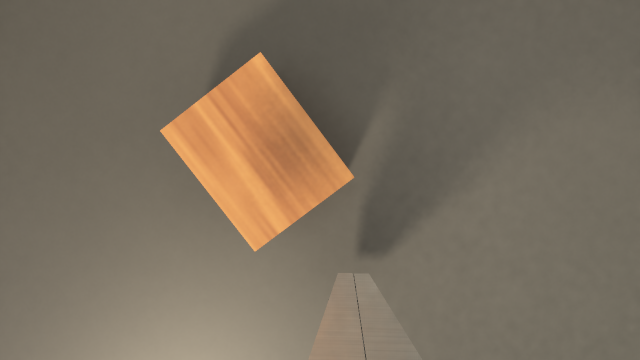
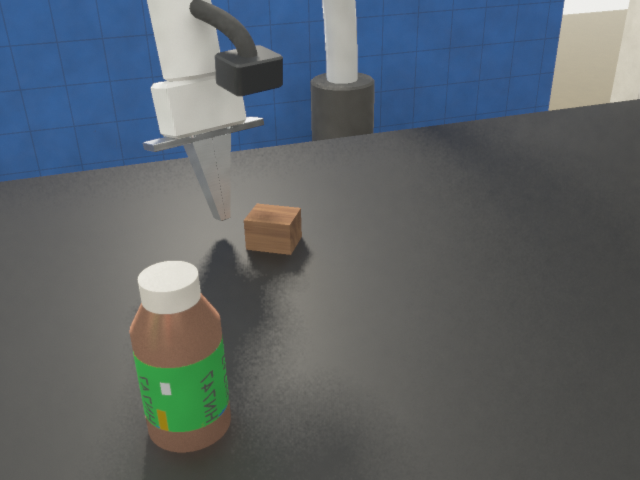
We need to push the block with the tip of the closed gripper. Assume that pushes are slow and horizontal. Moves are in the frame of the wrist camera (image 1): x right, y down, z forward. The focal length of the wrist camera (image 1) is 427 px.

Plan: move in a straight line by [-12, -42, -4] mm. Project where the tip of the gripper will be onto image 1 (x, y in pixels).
[310, 147]

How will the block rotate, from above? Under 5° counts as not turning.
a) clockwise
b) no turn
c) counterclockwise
c
